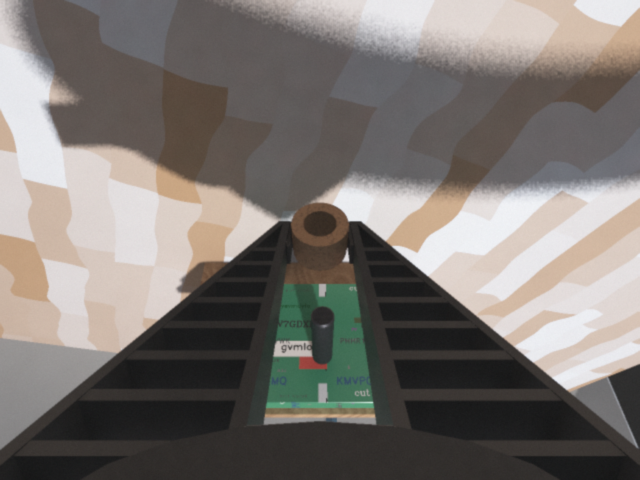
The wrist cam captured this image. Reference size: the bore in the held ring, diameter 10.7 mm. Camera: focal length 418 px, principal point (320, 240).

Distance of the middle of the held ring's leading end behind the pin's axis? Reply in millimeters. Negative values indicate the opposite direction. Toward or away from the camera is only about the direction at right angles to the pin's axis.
+10

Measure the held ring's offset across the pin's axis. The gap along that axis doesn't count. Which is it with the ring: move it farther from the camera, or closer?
Move it closer to the camera, 10 mm.
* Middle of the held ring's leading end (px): (320, 249)
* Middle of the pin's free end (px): (322, 315)
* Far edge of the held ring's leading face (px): (320, 228)
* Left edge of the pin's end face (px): (312, 315)
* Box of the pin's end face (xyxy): [312, 306, 332, 325]
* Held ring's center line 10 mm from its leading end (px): (320, 230)
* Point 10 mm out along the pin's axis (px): (322, 302)
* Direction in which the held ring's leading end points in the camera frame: [0.00, 0.62, 0.79]
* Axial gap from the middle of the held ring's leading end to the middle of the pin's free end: 30 mm
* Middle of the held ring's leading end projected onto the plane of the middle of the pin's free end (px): (320, 293)
